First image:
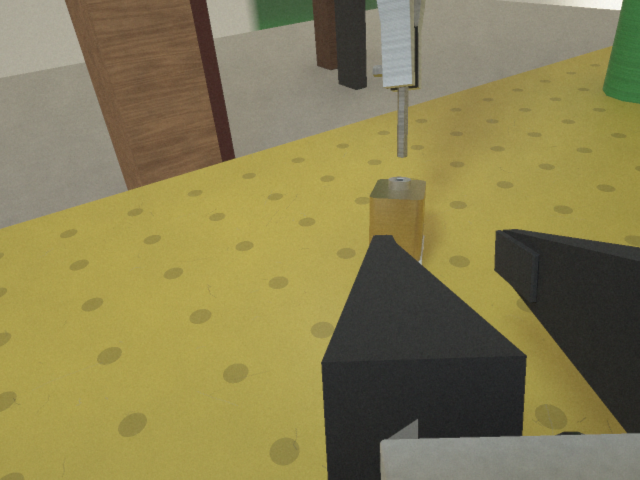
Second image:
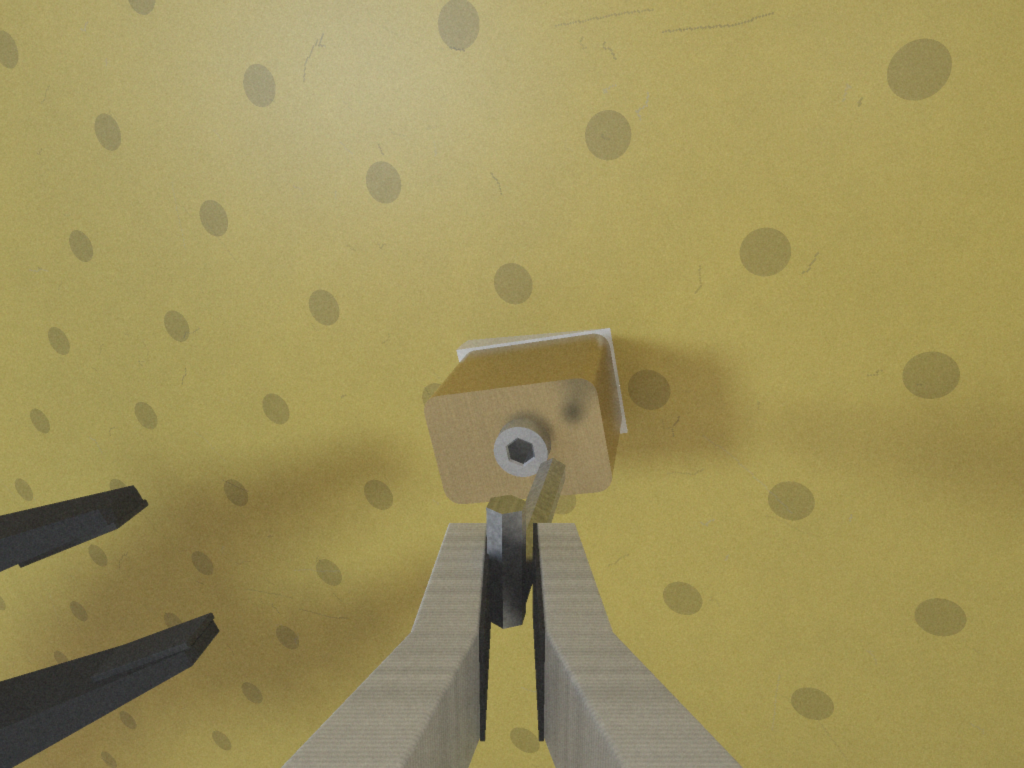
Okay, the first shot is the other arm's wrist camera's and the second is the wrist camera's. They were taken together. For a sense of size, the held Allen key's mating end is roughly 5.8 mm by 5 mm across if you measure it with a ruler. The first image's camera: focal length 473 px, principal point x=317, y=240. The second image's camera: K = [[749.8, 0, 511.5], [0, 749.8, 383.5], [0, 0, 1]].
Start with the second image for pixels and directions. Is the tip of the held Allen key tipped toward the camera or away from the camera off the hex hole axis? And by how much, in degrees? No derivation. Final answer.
away, 1°
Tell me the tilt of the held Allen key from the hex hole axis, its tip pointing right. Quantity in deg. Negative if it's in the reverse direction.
+1
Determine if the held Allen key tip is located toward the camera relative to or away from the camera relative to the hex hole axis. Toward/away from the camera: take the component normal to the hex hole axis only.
toward
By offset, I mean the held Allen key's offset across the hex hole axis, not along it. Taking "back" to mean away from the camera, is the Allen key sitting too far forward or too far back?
too far forward
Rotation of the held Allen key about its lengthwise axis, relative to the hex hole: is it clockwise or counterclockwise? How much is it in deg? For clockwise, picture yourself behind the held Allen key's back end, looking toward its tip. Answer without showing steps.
clockwise, 11°
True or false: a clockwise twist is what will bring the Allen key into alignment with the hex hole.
False
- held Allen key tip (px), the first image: x=402, y=156
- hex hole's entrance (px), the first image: x=399, y=179
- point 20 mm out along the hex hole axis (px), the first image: x=401, y=141
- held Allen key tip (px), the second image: x=553, y=470
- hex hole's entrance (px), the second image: x=520, y=452
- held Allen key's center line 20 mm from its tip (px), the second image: x=536, y=518
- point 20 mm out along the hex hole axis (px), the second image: x=500, y=497
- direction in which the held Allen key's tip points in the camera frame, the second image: [0.20, -0.32, 0.93]
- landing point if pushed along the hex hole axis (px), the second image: x=560, y=448
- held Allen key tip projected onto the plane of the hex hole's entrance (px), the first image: x=401, y=175
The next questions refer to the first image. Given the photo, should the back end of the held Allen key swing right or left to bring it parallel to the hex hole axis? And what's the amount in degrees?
right, 1°
